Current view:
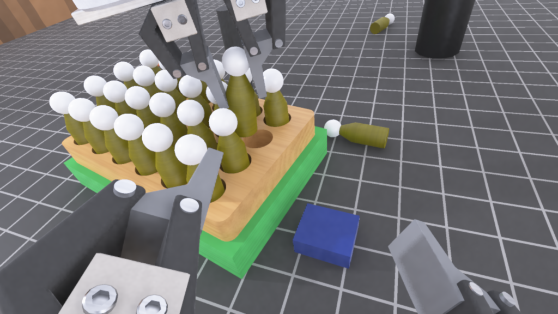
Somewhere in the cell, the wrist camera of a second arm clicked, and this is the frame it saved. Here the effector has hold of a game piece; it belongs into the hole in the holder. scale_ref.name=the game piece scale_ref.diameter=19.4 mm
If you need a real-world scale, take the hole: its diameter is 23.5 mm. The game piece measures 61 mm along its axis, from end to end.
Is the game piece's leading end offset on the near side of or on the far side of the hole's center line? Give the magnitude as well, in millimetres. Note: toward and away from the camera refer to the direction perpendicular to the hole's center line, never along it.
0.1 mm to the near side

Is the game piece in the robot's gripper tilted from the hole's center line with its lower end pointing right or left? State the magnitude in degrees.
5.5° left

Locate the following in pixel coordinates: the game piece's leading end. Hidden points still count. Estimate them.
[244, 130]

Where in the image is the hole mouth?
[257, 138]

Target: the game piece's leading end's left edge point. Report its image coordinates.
[232, 131]

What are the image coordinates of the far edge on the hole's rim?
[255, 129]

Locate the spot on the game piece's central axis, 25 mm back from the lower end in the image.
[240, 100]

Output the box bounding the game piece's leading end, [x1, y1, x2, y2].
[232, 123, 256, 137]

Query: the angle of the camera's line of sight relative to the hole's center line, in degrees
52.9

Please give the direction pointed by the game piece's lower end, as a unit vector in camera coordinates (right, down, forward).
[0.02, 0.75, 0.66]

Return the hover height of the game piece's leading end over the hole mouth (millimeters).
10.4

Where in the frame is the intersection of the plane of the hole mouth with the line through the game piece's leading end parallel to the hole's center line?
[247, 140]
